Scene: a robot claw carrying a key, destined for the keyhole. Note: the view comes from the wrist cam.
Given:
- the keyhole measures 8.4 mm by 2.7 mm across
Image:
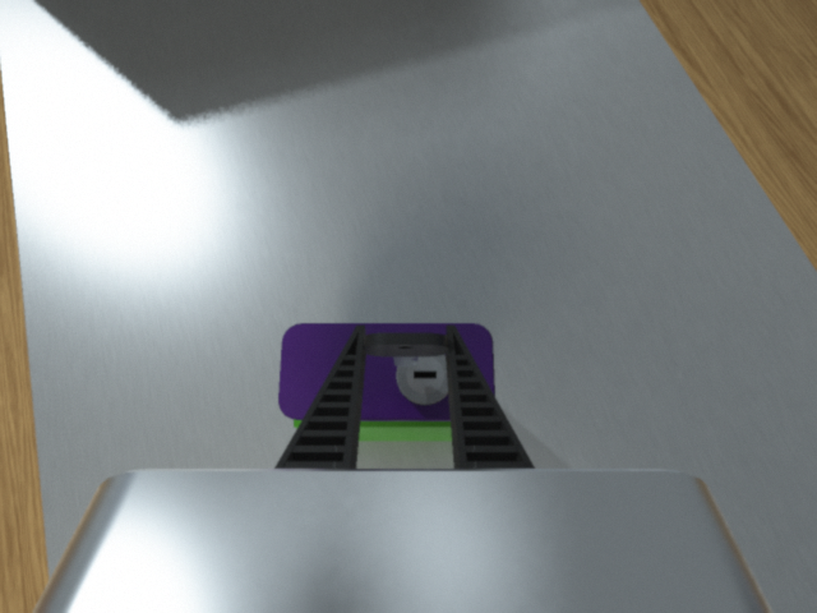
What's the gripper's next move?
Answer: Move the key 6.8 mm right and 3.2 mm toward the bottom of the picture. Then push it straight in.
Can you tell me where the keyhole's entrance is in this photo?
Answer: (425, 374)
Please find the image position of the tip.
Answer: (406, 363)
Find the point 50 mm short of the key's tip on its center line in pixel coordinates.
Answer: (405, 339)
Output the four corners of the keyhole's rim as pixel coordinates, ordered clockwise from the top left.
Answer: (413, 371), (436, 371), (436, 378), (413, 378)
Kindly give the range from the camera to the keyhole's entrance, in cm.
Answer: 18.3 cm
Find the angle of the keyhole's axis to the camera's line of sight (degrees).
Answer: 6.1°
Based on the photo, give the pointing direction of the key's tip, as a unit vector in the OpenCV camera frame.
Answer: [0.00, 0.23, 0.97]
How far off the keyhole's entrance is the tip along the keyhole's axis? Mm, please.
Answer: Hard to tell when looking along the axis: about 1 to 20 mm. A look from the side would settle it.
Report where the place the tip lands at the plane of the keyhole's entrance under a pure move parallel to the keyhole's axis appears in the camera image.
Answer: (406, 366)
